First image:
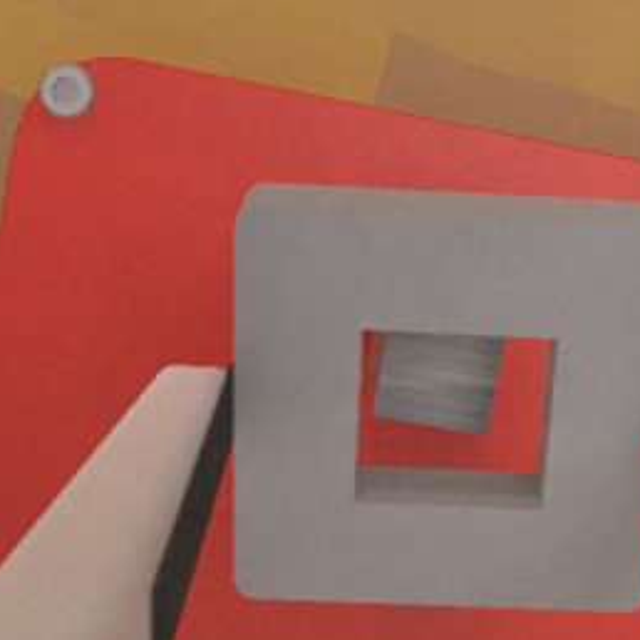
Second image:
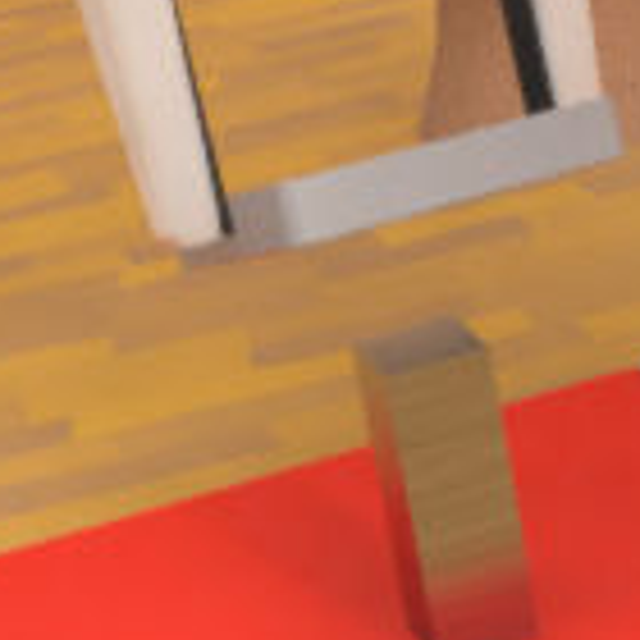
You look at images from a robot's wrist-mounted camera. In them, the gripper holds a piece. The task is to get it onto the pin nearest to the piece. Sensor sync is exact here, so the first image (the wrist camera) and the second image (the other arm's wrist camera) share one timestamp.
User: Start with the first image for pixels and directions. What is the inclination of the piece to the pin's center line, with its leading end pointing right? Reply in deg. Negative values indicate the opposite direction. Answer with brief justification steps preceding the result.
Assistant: Leading end at (452, 388)
10 mm back along its center line: (454, 442)
If it were straight, that would be at (461, 408)
The difference has a component of 6.6 px left
At about 11.95 px/mm, that's 6.6 / 11.95 = 0.6 mm
Its tail end leans asin(0.6 / 10) = 3° that way, so its leading end points right
Answer: 3
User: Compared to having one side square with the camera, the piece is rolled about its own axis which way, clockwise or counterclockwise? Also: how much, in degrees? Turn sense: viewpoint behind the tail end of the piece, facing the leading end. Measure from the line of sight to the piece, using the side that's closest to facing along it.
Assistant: Clockwise, 5°
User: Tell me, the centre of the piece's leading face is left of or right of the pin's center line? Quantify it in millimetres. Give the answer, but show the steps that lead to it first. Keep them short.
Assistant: Leading end at (452, 388), pin at (440, 368)
Gap along the axis ≈ 14.8 mm
Pushed straight on, it lands at (441, 364)
Its miss has a component of 0.8 px right
Scale that way ≈ 9.89 px/mm
Offset = 0.8 / 9.89 = 0.1 mm
Answer: Right, 0.1 mm
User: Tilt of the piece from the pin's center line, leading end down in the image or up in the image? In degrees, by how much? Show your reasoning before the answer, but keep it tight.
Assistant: Leading end at (452, 388)
10 mm back along its center line: (454, 442)
If it were straight, that would be at (461, 408)
The difference has a component of 34.3 px down in the image
At about 11.83 px/mm, that's 34.3 / 11.83 = 2.9 mm
Its tail end leans asin(2.9 / 10) = 17° that way, so its leading end points up in the image
Answer: Up, 17°
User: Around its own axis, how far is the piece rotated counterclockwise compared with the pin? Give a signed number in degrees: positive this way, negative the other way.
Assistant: 9
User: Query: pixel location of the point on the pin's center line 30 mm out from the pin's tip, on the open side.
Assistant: (465, 426)
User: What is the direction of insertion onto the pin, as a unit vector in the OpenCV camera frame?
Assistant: [-0.09, -0.09, 0.99]
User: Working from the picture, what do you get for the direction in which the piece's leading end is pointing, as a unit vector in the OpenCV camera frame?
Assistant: [-0.03, -0.37, 0.93]
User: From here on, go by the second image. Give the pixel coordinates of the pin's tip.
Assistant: (419, 345)
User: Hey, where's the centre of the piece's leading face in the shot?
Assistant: (396, 216)
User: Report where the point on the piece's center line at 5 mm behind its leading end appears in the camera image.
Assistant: (383, 170)
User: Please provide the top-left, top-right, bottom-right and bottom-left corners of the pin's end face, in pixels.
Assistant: (351, 344), (452, 315), (489, 346), (384, 377)
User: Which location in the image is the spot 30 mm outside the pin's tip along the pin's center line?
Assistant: (368, 76)
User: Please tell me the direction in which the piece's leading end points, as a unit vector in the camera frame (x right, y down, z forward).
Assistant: [0.26, 0.96, 0.07]
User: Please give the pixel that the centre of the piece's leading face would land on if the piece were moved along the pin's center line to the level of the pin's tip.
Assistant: (420, 346)
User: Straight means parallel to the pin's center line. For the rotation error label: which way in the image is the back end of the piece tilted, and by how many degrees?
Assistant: Left, 4°
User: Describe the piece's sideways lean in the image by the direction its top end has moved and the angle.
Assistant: Left, 4°
